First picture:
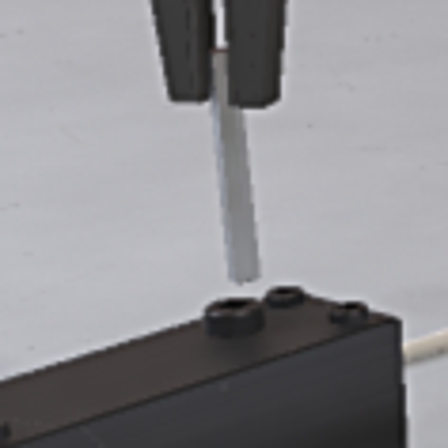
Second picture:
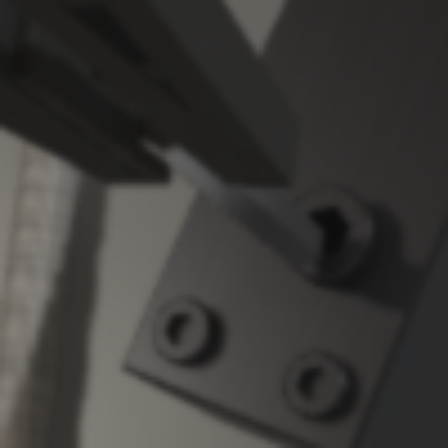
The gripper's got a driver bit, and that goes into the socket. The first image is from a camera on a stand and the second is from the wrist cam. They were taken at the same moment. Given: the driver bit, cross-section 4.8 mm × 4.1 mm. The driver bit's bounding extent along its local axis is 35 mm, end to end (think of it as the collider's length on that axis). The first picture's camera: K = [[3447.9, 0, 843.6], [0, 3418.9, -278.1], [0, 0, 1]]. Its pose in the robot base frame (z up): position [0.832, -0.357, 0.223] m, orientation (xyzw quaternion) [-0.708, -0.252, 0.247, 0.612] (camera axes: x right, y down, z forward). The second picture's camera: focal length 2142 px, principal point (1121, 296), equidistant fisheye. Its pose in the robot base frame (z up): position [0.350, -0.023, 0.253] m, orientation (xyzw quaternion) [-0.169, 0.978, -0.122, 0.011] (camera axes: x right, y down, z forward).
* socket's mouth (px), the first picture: (233, 304)
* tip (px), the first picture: (245, 280)
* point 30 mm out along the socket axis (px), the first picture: (220, 109)
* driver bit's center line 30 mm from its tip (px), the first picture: (224, 84)
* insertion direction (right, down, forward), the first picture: [0.04, 0.99, 0.13]
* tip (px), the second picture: (300, 243)
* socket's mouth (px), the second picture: (324, 231)
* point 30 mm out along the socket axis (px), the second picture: (200, 126)
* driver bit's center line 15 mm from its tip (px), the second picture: (248, 198)
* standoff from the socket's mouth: 3.3 mm
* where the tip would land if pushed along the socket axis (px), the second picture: (312, 253)
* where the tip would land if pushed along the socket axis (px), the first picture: (246, 301)

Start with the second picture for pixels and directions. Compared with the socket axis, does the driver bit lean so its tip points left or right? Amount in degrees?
left, 3.3°

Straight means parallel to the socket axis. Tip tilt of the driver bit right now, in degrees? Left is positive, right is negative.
+3.3°

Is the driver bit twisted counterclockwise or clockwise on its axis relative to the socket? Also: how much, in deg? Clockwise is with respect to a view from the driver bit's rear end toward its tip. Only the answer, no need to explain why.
counterclockwise, 18.3°

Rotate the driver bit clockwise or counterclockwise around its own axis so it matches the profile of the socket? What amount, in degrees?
clockwise, 18.3°

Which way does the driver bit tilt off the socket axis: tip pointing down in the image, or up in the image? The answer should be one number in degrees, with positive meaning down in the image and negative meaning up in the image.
-1.2

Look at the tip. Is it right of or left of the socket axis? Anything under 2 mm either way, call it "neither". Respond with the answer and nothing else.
neither

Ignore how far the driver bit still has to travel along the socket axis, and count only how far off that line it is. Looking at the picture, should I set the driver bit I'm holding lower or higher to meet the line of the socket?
higher

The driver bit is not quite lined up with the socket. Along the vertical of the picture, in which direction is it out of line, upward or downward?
Downward

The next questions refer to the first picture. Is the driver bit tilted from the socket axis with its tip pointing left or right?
right

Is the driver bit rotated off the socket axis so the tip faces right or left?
right
